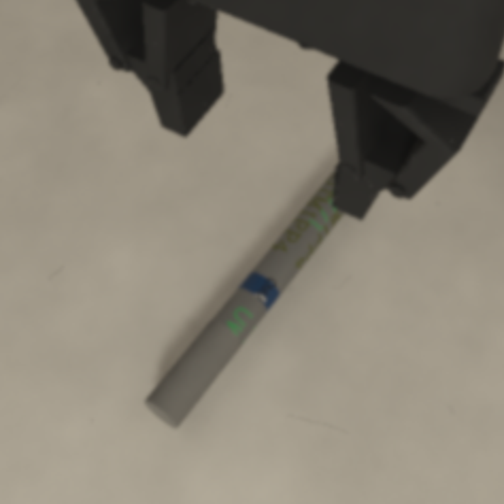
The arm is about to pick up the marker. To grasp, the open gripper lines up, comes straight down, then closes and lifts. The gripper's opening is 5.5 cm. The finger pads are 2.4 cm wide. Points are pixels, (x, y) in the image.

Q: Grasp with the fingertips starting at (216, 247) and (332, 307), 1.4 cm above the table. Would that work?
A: No.
